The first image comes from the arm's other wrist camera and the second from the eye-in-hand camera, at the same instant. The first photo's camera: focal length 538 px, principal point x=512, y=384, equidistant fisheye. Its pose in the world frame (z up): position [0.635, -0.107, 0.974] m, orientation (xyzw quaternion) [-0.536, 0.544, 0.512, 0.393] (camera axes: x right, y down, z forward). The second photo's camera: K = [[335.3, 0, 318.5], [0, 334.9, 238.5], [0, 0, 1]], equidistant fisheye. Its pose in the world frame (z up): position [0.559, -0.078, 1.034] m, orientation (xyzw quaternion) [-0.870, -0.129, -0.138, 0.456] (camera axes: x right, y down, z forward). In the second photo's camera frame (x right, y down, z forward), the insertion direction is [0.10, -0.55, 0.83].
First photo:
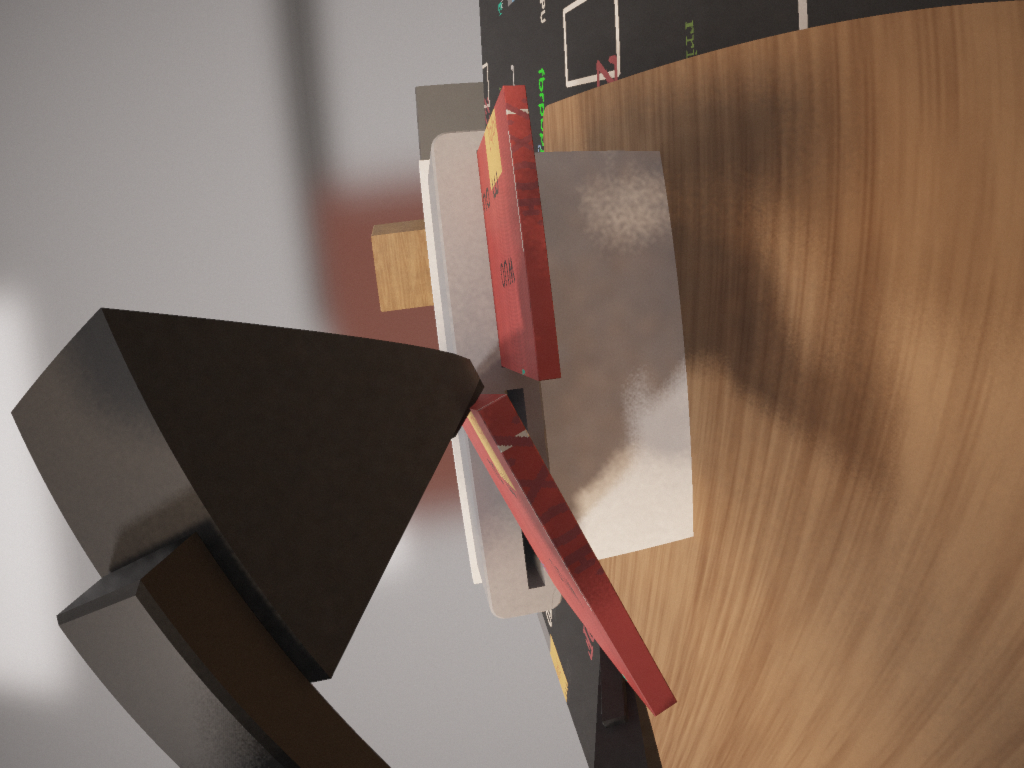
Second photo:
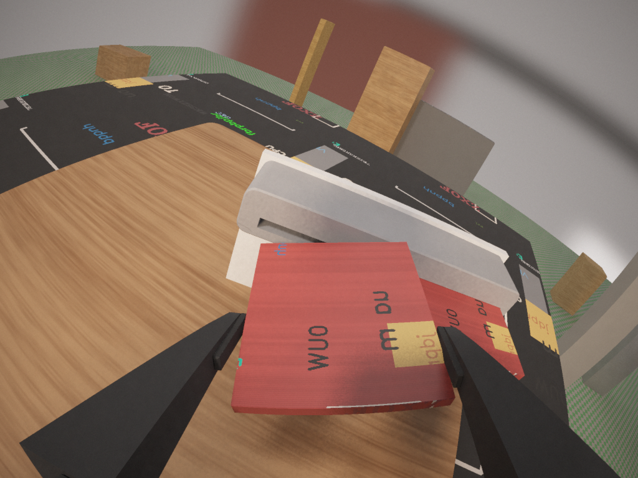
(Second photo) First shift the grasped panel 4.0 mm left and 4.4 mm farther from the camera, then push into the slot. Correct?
Not yet. Swing the grasped panel's tail end 6.4° left and 2.2° closer to the camera, pivoting on its leading end. Turn it 21.2° clockwise, as seen from its tail end. Then make that move, and slide it straight in.
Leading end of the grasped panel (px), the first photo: x=510, y=494
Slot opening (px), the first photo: x=526, y=494
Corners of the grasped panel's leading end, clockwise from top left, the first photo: x=449, y=402, x=464, y=394, x=567, y=576, x=554, y=584
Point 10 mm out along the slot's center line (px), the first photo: x=533, y=504
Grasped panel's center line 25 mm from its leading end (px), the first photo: x=527, y=512
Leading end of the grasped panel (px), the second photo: x=334, y=246
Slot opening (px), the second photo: x=325, y=247
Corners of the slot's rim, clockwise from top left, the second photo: x=259, y=217, x=391, y=266, x=385, y=275, x=256, y=227
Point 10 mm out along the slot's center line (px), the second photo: x=323, y=260
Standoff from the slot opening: 4.8 mm
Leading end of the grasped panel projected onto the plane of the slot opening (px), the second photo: x=334, y=240
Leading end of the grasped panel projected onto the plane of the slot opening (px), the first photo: x=508, y=489
